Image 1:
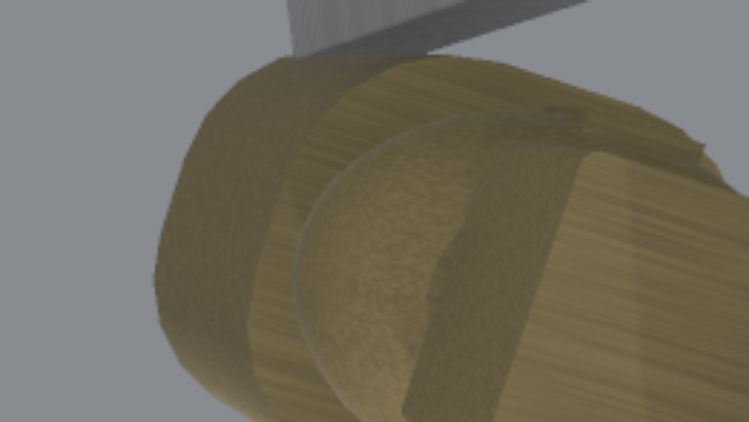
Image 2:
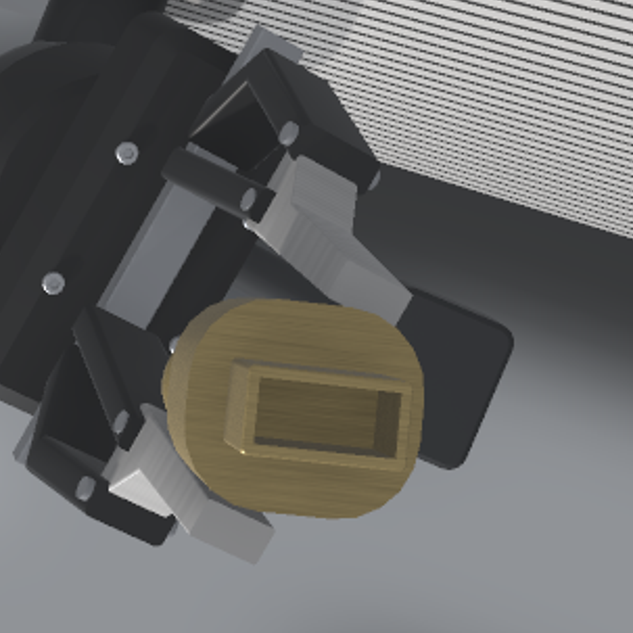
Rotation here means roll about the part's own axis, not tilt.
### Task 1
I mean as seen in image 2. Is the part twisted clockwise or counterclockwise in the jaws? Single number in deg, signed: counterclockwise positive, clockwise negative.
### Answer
22

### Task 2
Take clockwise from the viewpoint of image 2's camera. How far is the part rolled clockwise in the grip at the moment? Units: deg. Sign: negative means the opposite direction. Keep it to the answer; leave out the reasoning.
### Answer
-22

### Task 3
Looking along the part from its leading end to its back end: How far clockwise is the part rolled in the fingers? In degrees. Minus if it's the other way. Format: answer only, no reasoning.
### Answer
-22

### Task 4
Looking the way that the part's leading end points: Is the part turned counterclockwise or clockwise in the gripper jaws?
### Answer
clockwise

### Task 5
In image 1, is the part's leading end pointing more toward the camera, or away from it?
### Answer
away
